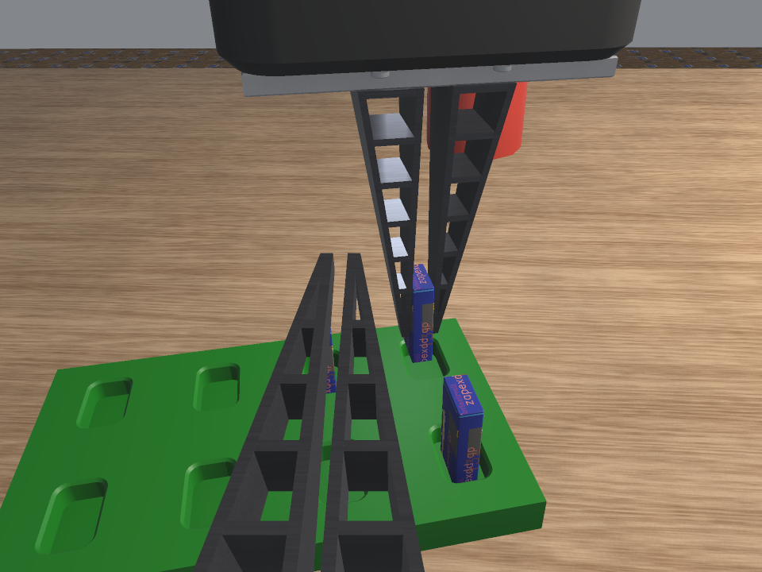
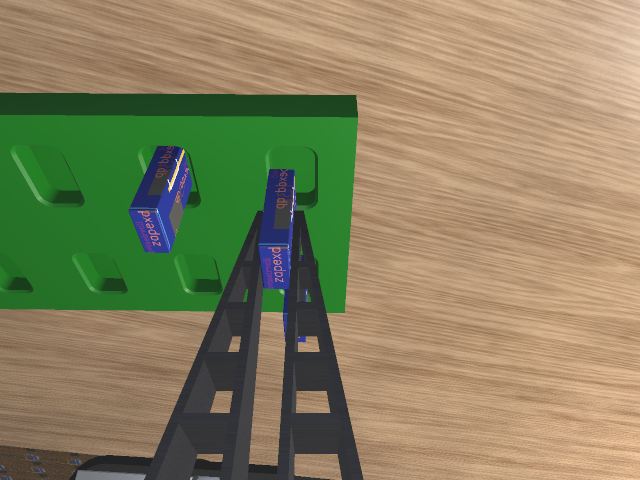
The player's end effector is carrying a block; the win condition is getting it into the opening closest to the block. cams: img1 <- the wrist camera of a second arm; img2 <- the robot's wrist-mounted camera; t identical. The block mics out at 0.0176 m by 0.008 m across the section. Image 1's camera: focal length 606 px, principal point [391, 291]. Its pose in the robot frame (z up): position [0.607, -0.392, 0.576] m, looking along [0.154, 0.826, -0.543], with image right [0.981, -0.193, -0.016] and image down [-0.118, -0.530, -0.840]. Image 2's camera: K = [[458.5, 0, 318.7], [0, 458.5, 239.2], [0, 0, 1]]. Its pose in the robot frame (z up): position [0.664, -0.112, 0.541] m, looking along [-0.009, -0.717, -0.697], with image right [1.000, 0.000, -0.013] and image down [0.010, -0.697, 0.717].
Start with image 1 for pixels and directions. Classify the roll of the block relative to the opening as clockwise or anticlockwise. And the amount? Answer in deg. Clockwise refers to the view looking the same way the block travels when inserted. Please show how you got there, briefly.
Across its tip, its midline runs from [407, 349] to [426, 347]
Matched to the opening, that would run from [407, 349] to [426, 347]
So it's rolled about 0°
=> 0°
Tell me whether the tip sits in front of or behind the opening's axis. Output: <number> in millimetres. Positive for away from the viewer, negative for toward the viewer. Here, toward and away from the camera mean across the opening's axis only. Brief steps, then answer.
Image 1: tip at [417, 348], opening at [423, 357]
Image 2: tip at [283, 190], opening at [292, 179]
Let g be the gap along the axis, d the offset away from image 1's camera, and s the offset to the right in image 1
s ≈ -2.6 mm
In image 1 it looks 3.4 mm out along the axis: 0.78 g + 0.63 d = 3.4
In image 2 it looks 3.7 mm out along the axis: 0.62 g - 0.77 d + 0.11 s = 3.7
Solving: g = 5.2 mm, d = -1.0 mm
=> -1.0
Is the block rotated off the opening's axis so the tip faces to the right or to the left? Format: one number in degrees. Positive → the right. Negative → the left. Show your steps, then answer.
Tip at [417, 348]
30 mm back along its center line: [417, 284]
If it were straight, that would be at [417, 284]
The difference has a component of 0.1 px to the right
At about 2.71 px/mm, that's 0.1 / 2.71 = 0.0 mm
Its rear end leans asin(0.0 / 30) = 0° that way
=> 0
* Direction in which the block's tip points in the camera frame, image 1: [0.01, 0.84, 0.54]
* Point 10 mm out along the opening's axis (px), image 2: [291, 199]
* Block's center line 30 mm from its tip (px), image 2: [276, 259]
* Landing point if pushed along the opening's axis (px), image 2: [284, 180]
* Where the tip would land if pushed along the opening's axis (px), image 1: [417, 358]
